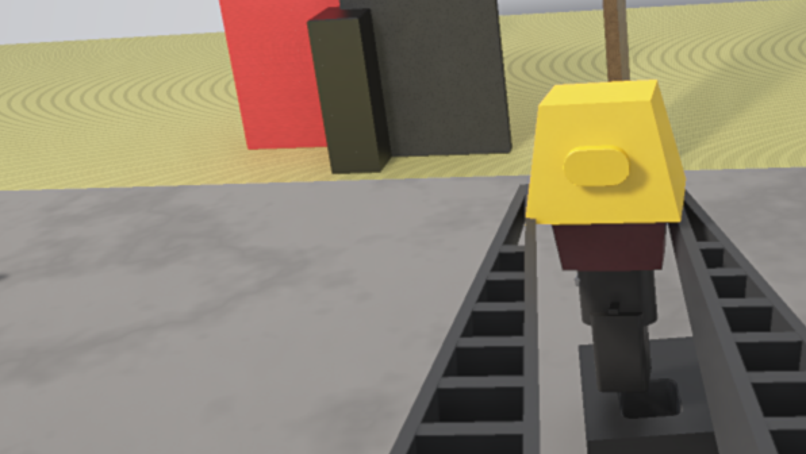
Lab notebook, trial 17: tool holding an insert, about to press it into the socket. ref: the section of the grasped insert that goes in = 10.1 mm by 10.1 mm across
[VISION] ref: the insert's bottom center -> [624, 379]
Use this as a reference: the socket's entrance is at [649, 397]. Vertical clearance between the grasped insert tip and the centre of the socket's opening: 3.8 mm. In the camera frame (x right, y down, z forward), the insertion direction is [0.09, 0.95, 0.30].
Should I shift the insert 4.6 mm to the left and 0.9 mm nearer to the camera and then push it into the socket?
No. That move goes the wrong way. Tilt the insert's top 5.0° nearer to the camera, pivoting on its bottom. Turn it 11.3° anticlockwise, as seen from its top. Move the insert 4.6 mm to the right and 0.9 mm nearer to the camera. Then push it straight in.

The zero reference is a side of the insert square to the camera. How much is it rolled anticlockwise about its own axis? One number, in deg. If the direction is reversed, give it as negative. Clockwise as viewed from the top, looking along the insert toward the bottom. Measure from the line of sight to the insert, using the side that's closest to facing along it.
-8.7

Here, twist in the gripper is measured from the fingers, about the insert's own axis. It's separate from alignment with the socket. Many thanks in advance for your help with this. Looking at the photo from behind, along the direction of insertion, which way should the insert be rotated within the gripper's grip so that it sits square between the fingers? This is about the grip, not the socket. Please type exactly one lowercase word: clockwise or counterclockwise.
counterclockwise

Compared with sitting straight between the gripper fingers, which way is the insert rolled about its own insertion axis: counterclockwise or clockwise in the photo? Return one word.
clockwise
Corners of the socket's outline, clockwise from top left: [617, 382], [673, 378], [682, 413], [623, 418]
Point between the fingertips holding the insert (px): [599, 193]
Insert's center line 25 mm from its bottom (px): [614, 263]
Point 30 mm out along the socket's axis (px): [641, 263]
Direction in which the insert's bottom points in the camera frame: [0.10, 0.97, 0.22]
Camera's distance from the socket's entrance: 19.6 cm
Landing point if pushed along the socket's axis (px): [625, 395]
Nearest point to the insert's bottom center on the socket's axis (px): [648, 381]
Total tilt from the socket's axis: 5.1°
